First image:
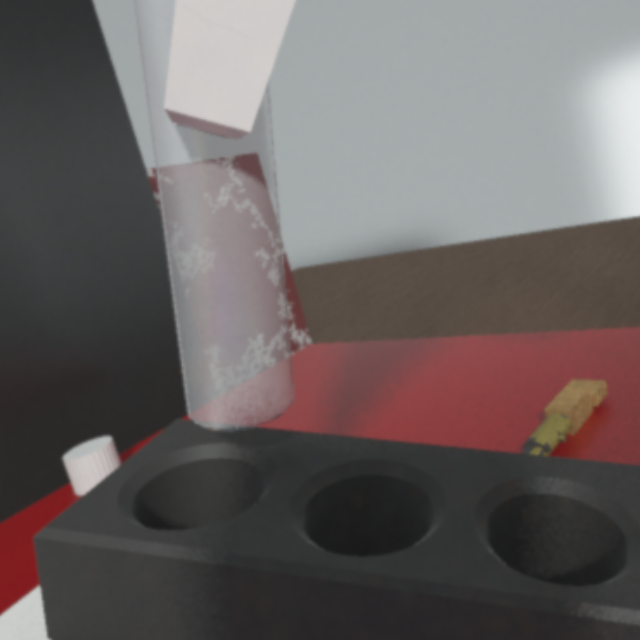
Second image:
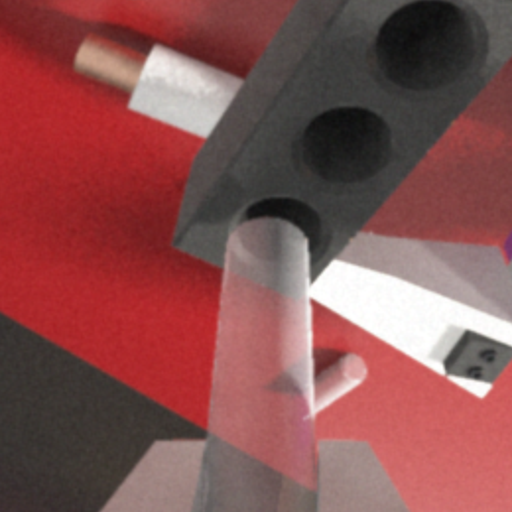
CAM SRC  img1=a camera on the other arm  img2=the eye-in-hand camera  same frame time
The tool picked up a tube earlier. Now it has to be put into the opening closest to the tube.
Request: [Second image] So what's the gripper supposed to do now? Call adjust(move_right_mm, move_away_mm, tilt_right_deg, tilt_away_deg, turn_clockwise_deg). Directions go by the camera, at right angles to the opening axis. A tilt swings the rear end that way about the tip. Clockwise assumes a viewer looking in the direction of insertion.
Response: adjust(2.8, 7.3, -2, -2, 0)
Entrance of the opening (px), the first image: [200, 481]
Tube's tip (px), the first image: [243, 406]
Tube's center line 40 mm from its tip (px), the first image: [217, 168]
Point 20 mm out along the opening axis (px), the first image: [191, 366]
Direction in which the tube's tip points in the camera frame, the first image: [0.02, 0.97, 0.24]
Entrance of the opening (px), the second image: [280, 236]
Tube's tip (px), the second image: [267, 244]
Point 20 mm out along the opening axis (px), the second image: [276, 302]
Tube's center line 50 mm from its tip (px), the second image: [259, 485]
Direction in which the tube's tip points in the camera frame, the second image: [-0.04, -0.54, 0.84]
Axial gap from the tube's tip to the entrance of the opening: 11 mm
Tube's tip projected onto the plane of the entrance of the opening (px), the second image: [269, 211]
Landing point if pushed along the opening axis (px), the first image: [246, 465]

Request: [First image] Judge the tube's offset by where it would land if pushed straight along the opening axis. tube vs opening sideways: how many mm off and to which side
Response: 7 mm, right
